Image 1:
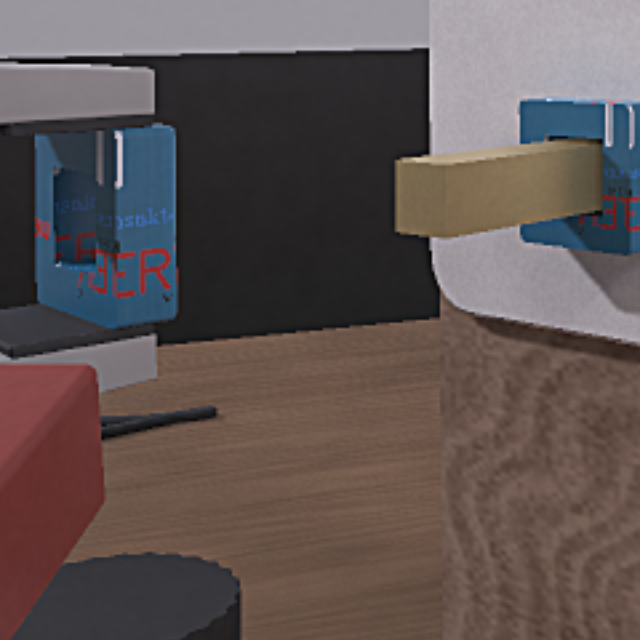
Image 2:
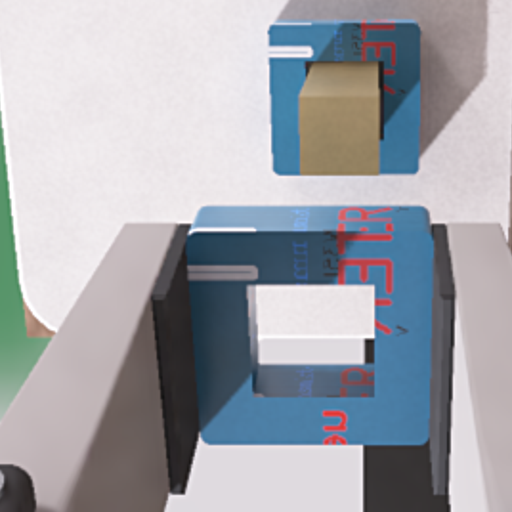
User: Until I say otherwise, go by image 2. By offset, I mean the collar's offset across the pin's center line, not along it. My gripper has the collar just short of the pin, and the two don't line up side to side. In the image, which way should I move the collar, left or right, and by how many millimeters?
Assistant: Right, 1.5 mm
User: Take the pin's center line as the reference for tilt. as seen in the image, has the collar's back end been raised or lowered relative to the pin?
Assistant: it's been lowered.
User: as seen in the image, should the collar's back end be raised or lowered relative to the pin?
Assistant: it should be raised.
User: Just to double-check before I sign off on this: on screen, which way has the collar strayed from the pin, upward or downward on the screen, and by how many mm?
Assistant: Downward, 11.4 mm
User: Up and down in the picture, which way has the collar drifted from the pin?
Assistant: Down
